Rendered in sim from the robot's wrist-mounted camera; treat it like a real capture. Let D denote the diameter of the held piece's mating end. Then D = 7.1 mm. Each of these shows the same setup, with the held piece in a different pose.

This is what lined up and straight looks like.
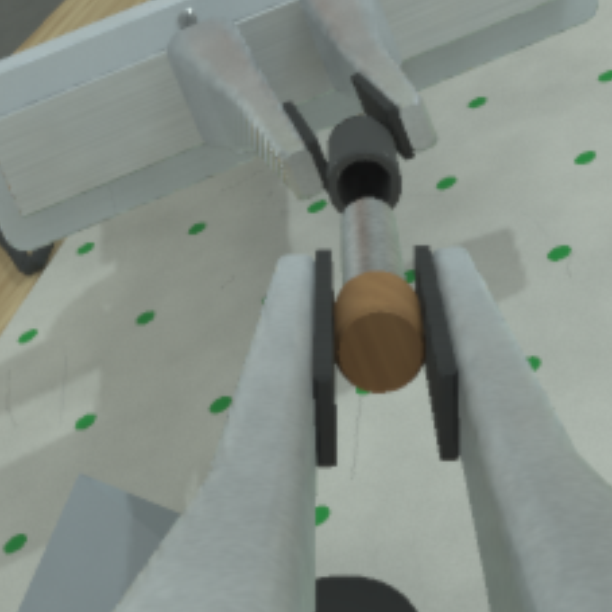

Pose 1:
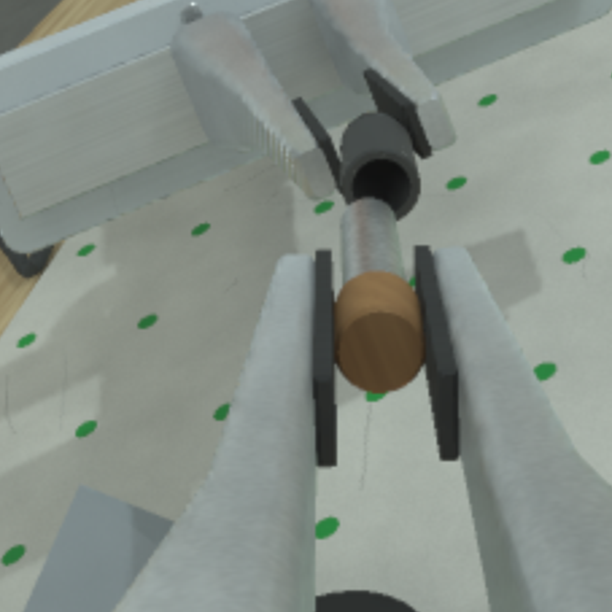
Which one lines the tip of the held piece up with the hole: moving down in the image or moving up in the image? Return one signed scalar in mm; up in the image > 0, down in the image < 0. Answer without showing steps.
3

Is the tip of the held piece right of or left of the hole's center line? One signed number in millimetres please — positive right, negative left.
-2

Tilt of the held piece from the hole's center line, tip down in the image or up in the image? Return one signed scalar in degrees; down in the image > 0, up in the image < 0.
0.0
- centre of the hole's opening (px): [381, 187]

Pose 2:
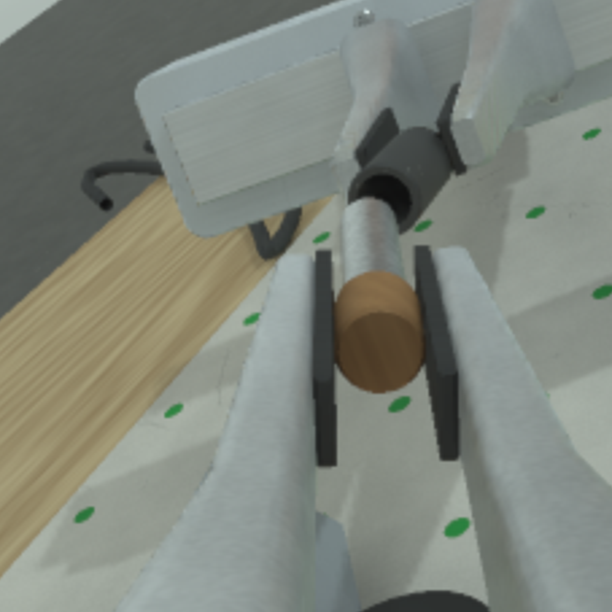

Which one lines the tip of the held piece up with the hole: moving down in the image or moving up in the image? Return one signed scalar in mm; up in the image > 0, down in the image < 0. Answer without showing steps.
-1

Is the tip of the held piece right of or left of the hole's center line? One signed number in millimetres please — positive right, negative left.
1
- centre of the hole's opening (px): [384, 201]

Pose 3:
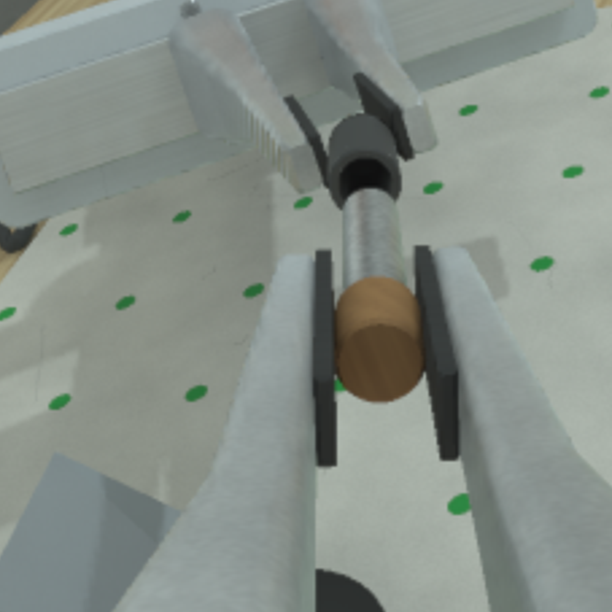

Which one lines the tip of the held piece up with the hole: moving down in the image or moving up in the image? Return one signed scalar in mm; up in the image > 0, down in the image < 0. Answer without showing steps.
-2

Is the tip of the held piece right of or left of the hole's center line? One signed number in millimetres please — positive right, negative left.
0

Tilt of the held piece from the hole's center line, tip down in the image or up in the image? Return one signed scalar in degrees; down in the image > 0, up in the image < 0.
-3.1
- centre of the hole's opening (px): [365, 184]

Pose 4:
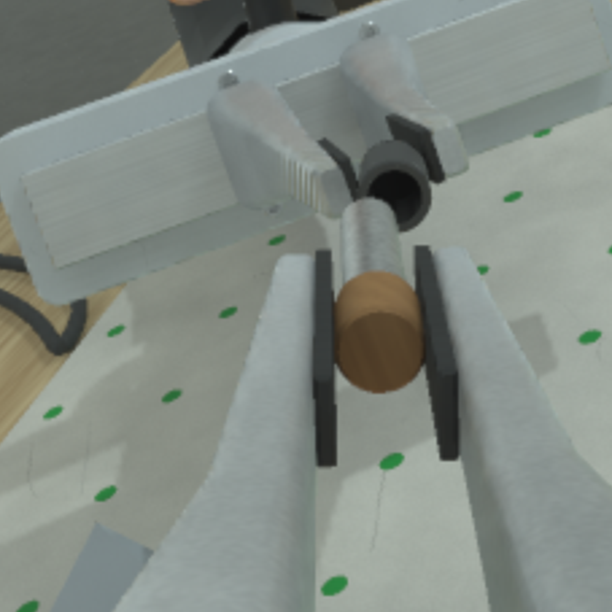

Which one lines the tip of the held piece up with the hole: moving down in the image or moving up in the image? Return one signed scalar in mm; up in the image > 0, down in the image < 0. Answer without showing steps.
0

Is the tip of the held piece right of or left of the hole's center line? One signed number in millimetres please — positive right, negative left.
-4

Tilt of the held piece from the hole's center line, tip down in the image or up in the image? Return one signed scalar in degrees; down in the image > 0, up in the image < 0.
-5.7
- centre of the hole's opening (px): [394, 197]

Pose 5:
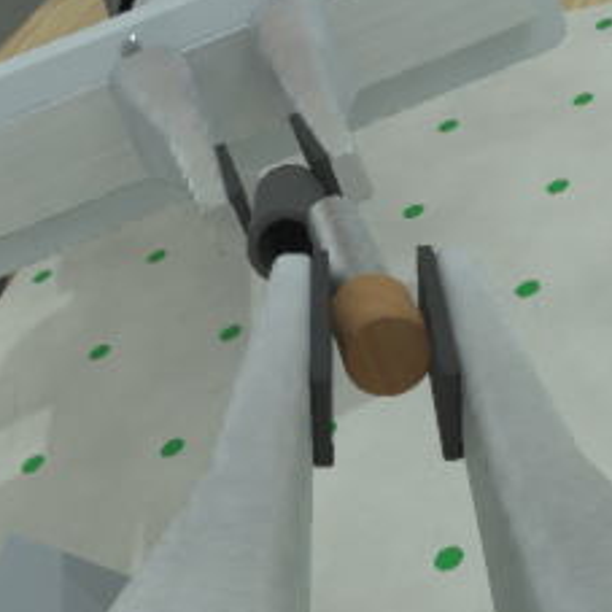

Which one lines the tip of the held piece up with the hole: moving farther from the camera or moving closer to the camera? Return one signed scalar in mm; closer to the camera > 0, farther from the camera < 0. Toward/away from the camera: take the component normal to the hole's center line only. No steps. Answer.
-4

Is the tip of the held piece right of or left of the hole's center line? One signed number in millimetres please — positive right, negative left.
6

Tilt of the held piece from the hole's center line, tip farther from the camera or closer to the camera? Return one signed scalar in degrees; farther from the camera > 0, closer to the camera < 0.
-0.8
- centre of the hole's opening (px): [287, 247]
